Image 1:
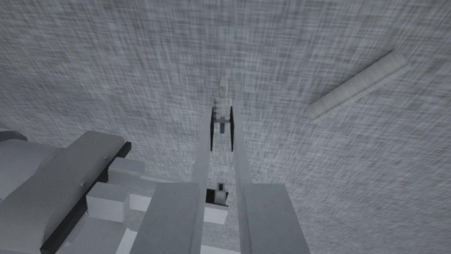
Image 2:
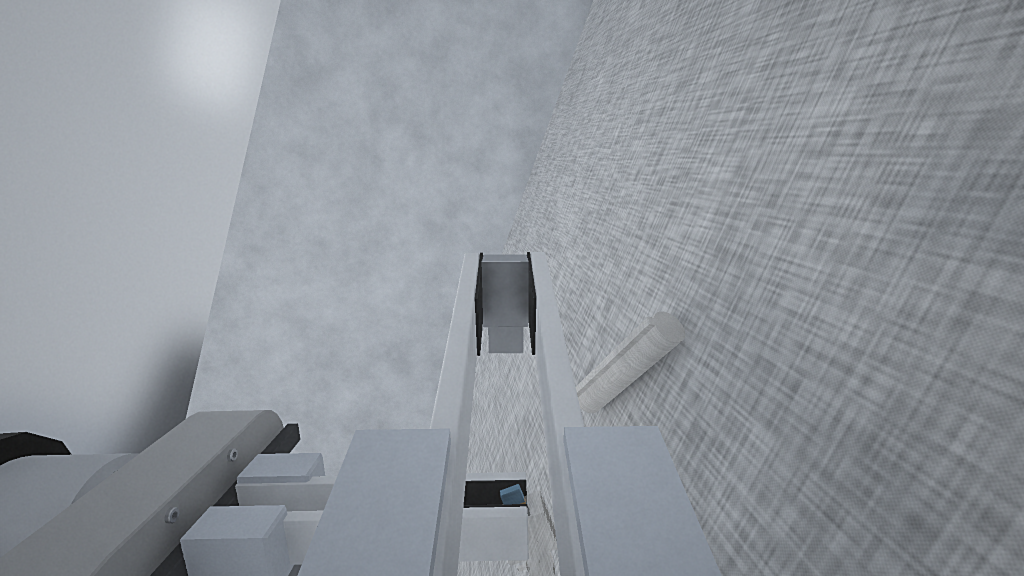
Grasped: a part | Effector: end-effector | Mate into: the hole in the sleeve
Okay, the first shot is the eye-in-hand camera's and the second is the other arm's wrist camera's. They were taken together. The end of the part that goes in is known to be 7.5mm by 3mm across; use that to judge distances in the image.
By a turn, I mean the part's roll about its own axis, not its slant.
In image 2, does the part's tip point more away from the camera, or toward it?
Toward
